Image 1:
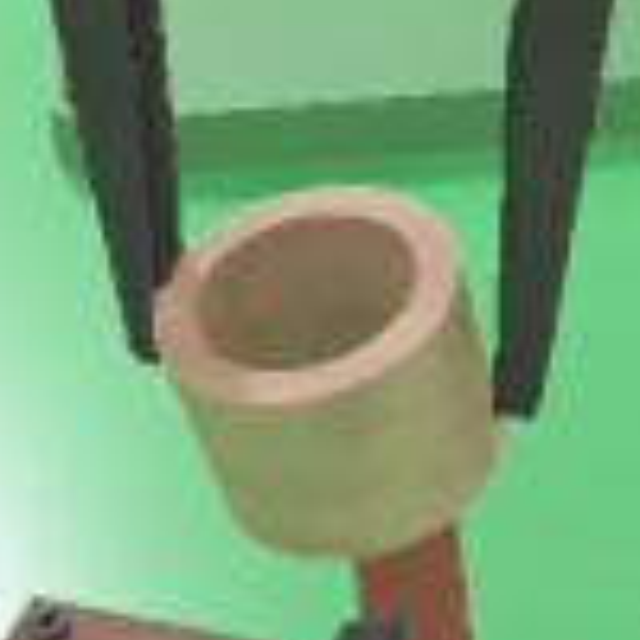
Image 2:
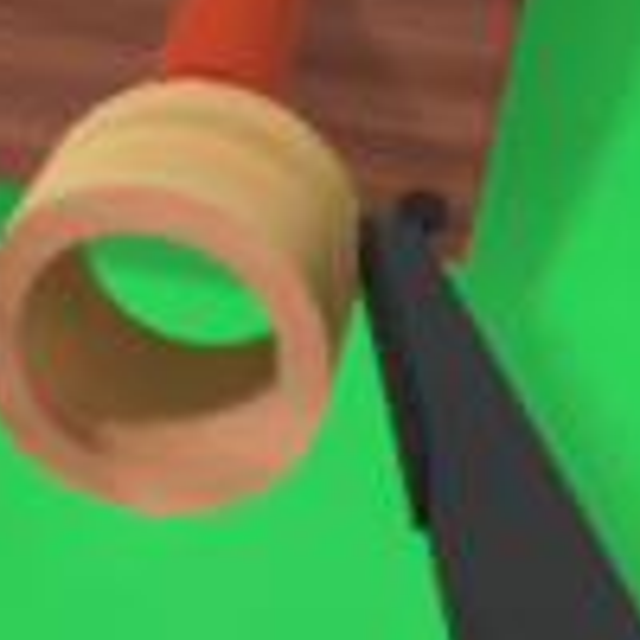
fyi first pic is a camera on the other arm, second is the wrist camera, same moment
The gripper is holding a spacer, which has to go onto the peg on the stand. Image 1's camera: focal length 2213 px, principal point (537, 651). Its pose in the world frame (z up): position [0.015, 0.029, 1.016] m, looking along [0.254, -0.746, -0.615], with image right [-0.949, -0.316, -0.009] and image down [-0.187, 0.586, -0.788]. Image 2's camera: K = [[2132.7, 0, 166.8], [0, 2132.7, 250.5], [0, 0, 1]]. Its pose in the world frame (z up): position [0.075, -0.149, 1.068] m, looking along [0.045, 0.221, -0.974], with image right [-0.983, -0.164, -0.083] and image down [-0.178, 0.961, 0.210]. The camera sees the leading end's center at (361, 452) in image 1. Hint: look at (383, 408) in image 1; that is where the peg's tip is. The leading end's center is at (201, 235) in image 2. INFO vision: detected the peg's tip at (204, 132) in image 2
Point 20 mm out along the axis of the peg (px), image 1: (354, 222)
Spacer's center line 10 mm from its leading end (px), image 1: (332, 367)
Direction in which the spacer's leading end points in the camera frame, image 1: [0.18, 0.62, 0.76]
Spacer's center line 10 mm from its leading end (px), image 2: (172, 296)
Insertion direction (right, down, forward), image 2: [0.11, -0.38, 0.92]
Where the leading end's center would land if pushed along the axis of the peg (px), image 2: (203, 226)
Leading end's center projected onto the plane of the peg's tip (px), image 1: (364, 466)
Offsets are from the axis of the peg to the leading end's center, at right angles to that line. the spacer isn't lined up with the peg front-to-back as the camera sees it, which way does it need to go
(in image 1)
back, away from the camera
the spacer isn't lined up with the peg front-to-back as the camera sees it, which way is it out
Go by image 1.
forward, toward the camera
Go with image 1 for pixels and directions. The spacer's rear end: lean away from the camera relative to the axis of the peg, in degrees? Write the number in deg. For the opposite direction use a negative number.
-2
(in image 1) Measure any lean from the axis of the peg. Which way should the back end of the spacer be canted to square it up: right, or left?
It should be canted right.
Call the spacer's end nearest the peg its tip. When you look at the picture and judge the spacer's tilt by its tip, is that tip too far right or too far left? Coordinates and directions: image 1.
The tip is too far right.
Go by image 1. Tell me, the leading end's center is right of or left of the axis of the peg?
Left
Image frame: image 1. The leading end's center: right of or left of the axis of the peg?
Left
